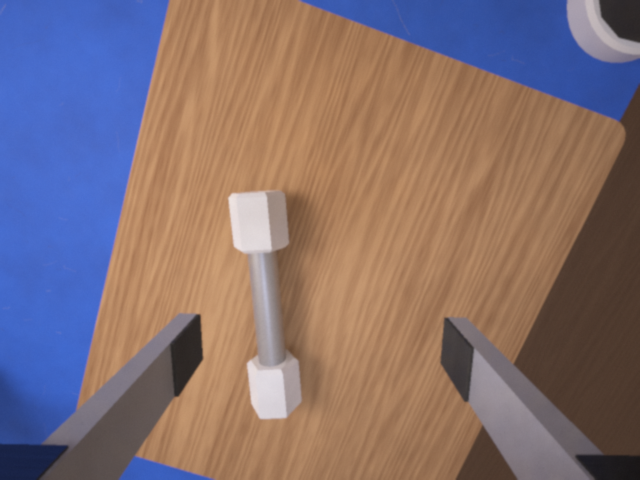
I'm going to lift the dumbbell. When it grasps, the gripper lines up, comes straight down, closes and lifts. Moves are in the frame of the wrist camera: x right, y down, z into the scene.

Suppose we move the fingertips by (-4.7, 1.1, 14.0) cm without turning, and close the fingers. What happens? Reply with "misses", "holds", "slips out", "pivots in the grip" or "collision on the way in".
holds
